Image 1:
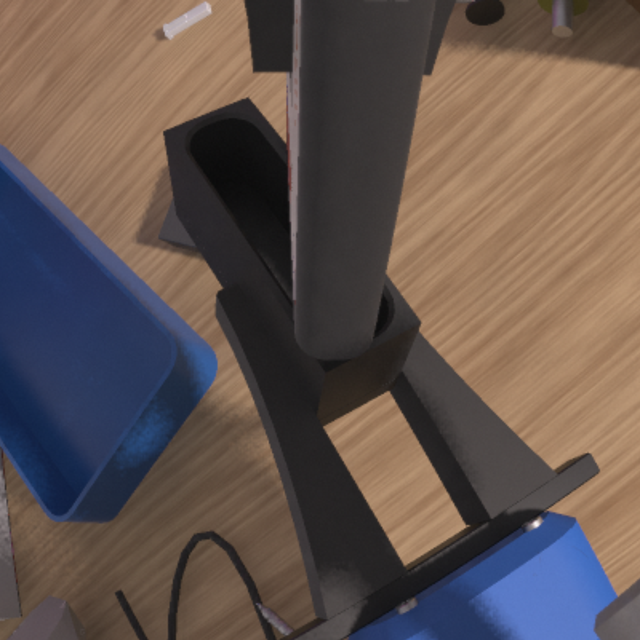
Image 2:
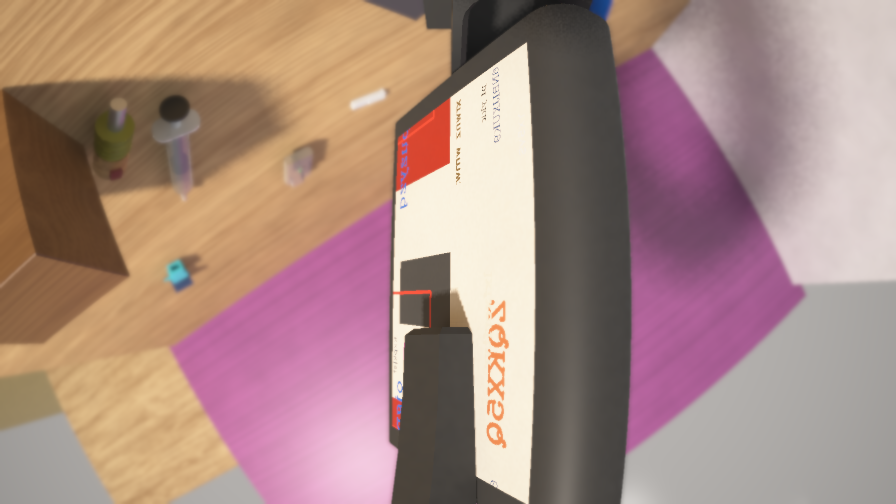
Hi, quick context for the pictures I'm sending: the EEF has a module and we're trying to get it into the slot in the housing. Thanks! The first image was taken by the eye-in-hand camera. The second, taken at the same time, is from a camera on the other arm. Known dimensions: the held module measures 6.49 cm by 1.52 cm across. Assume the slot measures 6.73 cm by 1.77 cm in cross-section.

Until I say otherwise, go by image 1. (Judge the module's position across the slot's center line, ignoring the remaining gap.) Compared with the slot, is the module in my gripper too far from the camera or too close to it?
It's too close to the camera.
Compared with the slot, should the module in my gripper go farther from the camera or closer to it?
It should go farther from the camera.
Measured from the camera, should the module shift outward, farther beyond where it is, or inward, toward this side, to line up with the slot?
Outward
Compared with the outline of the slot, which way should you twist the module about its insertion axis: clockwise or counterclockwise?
Twist it counterclockwise.
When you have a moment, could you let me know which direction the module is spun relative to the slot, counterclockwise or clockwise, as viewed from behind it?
Clockwise
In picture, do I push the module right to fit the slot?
No
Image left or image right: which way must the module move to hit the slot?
Image left
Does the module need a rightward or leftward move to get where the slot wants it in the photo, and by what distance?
Leftward, 9.5 mm
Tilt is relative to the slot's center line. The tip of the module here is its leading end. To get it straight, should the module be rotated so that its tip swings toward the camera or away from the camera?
Away from the camera
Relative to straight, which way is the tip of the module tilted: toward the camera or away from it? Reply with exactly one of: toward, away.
toward
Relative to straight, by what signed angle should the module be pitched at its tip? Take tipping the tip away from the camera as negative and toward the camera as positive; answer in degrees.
-4°
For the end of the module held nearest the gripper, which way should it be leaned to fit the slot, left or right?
right
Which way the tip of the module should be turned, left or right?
It should be turned to the left.
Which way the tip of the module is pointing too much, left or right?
It points too much to the right.
